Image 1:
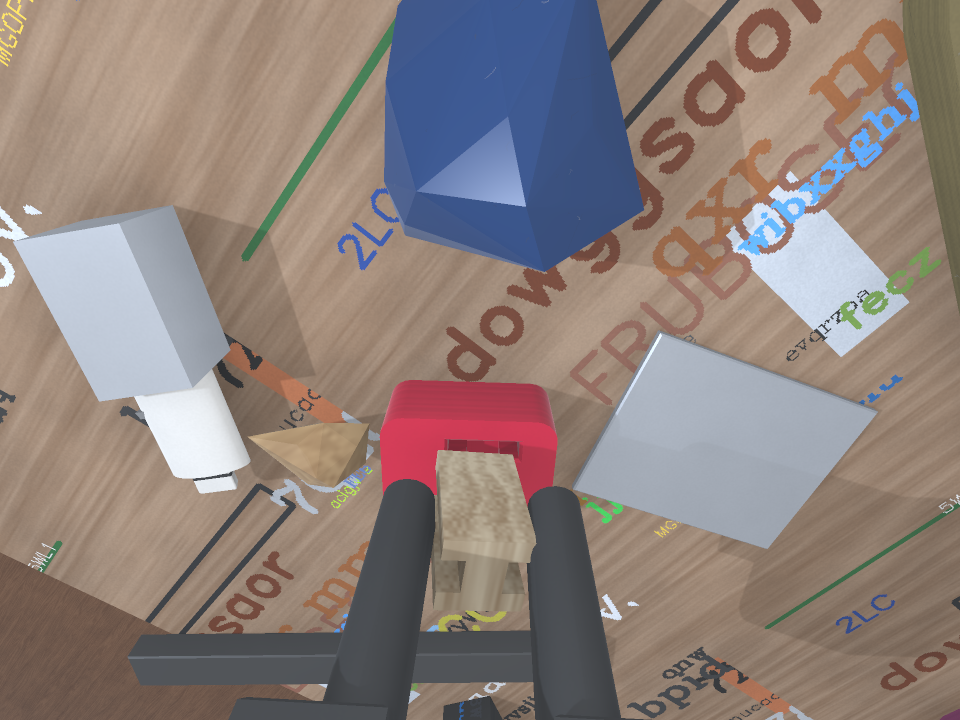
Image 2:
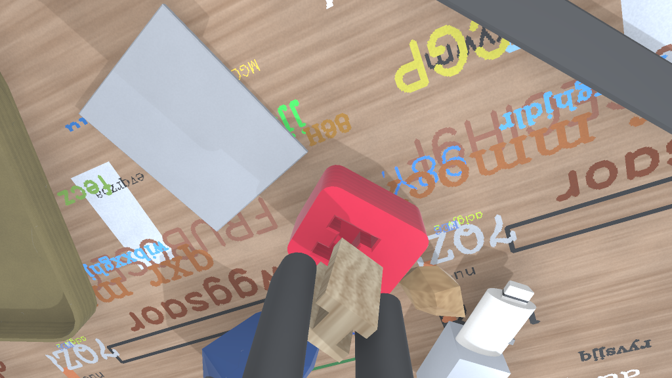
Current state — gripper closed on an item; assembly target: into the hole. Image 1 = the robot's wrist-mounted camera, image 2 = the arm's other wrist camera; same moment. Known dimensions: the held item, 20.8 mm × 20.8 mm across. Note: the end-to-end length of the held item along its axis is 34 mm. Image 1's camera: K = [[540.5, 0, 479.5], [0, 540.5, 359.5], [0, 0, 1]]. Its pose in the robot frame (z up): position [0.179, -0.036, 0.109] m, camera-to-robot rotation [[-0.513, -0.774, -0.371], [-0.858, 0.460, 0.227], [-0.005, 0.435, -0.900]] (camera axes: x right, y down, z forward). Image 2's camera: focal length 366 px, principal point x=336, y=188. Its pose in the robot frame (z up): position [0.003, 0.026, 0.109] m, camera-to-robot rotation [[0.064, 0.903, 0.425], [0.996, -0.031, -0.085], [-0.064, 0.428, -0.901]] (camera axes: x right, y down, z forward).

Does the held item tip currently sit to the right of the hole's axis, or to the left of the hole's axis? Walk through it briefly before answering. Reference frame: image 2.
Tip at x=347, y=268, hole at x=344, y=246
Gap along the axis ≈ 9.2 mm
Pushed straight in, it lands at x=348, y=255
Its miss has a component of 4.0 px to the right
Scale that way ≈ 2.31 px/mm
Offset = 4.0 / 2.31 = 1.7 mm
=> Right

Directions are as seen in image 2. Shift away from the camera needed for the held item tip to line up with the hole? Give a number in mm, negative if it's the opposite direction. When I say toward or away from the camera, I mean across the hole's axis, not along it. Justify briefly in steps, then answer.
Image 2: tip at x=347, y=268, hole at x=344, y=246
Image 1: tip at x=470, y=483, hole at x=482, y=471
Let g be the gap along the axis, d the offset away from image 2's camera, and s the offset to the right in image 2
s ≈ 1.7 mm
In image 2 it looks 8.8 mm out along the axis: 0.57 g + 0.82 d - 0.01 s = 8.8
In image 1 it looks 3.1 mm out along the axis: 0.61 g - 0.72 d + 0.33 s = 3.1
Solving: g = 9.3 mm, d = 4.3 mm
=> -4.3

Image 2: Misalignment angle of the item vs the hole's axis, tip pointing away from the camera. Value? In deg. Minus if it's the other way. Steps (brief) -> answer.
If it were straight, the item would be seen about 38° from end-on
It's seen about 36° from end-on
Its rear end leans 38 - 36 = 2° nearer to the camera, so its tip points further from the camera
=> 2

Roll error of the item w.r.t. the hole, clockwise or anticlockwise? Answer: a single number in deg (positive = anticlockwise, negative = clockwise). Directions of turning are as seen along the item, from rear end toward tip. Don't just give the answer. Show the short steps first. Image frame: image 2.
Across its tip, its midline runs from x=327, y=254 to x=367, y=282
Matched to the hole, that would run from x=325, y=255 to x=368, y=281
So it's rolled about 7° clockwise
=> -7

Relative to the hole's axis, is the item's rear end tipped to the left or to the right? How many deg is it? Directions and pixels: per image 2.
6 degrees left

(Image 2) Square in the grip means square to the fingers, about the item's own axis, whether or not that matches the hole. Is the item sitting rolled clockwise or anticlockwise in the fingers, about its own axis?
Clockwise
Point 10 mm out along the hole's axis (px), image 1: x=482, y=493
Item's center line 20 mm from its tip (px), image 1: x=477, y=533
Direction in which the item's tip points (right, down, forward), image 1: [-0.11, -0.42, 0.90]
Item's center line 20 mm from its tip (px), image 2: x=339, y=300
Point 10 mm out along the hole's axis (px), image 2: x=343, y=260
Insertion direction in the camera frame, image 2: [0.06, -0.43, 0.90]
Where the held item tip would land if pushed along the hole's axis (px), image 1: x=471, y=463
